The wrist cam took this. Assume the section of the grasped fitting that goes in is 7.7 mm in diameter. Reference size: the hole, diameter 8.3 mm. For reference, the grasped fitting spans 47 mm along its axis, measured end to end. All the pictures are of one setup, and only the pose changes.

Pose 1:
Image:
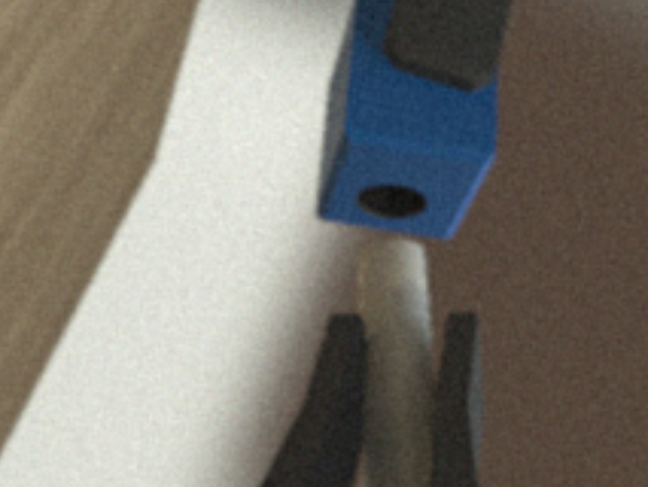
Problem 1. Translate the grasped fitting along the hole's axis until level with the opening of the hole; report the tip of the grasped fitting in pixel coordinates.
(395, 189)

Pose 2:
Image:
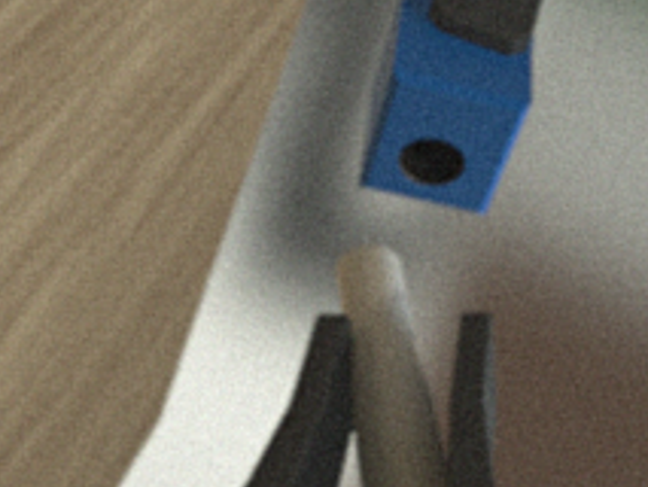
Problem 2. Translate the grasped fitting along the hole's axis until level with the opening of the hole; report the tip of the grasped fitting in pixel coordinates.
(382, 153)

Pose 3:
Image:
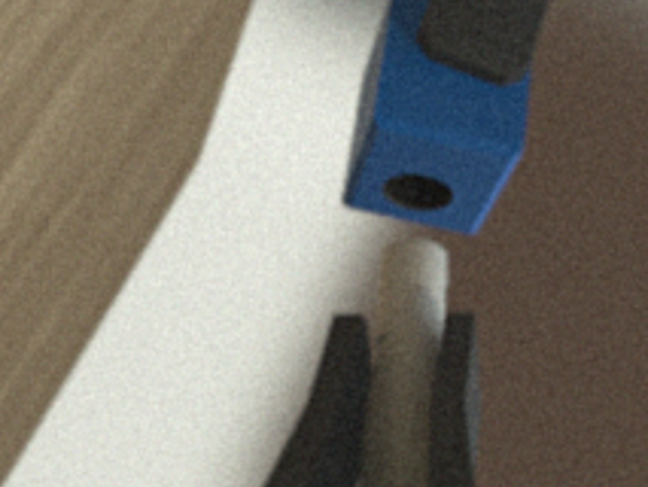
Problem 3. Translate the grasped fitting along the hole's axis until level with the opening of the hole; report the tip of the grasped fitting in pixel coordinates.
(423, 187)

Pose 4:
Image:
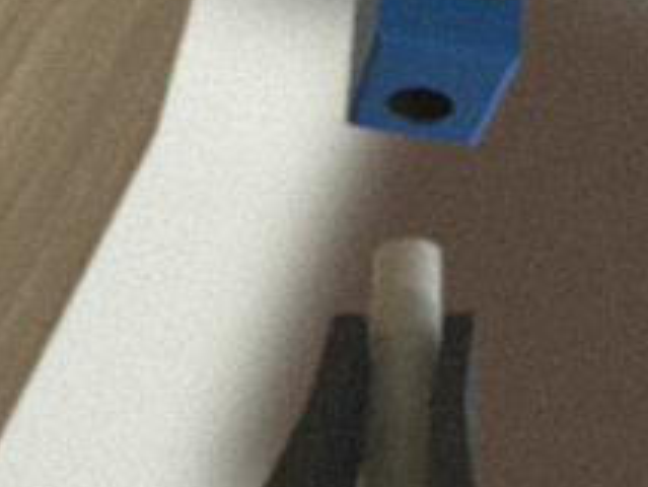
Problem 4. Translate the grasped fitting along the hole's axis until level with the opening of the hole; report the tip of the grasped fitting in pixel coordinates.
(416, 90)

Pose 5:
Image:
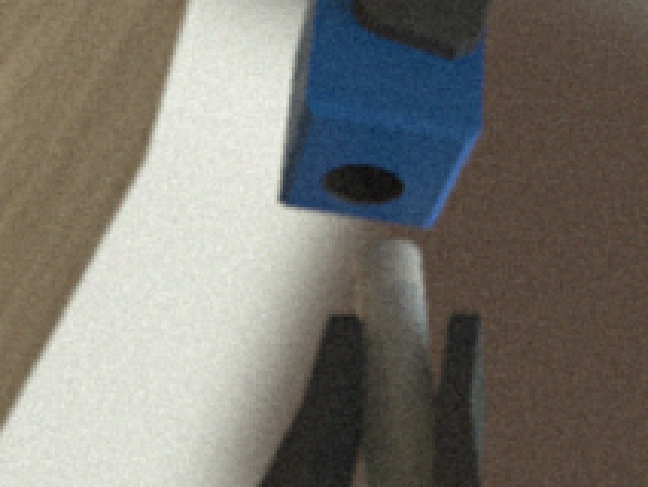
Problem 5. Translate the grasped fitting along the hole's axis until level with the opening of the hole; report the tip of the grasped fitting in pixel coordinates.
(386, 249)

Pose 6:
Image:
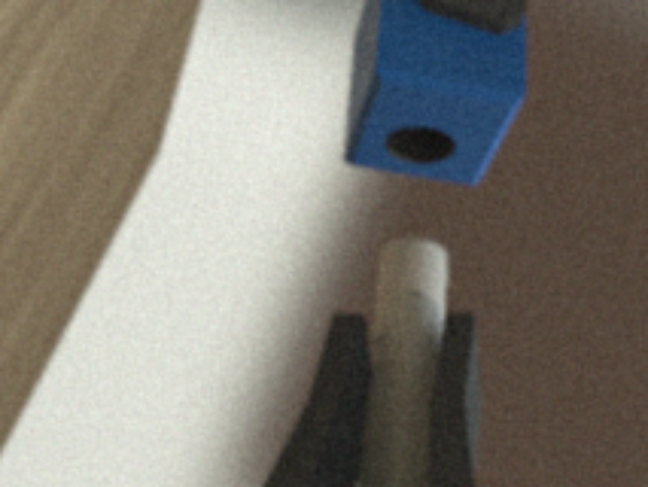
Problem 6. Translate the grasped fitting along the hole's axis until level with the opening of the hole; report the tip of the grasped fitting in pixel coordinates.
(420, 145)

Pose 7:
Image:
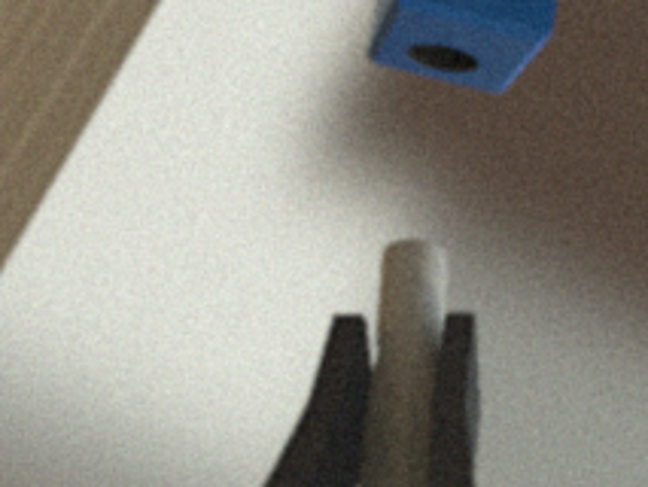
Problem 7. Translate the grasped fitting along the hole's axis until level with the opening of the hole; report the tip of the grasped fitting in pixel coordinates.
(447, 73)

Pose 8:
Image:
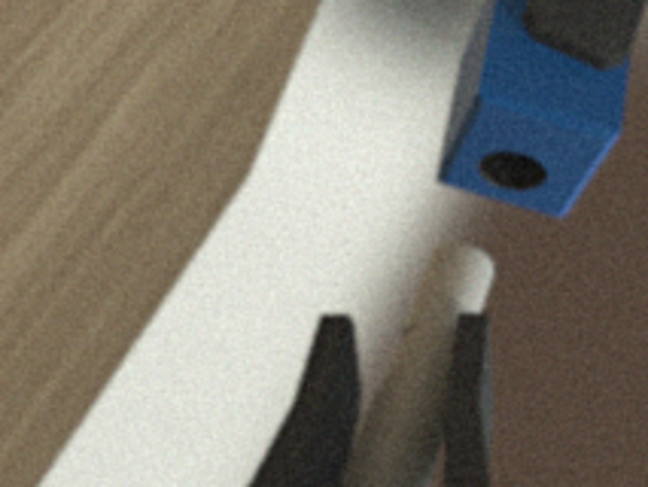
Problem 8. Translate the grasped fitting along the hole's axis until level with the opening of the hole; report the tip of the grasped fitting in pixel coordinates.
(481, 160)
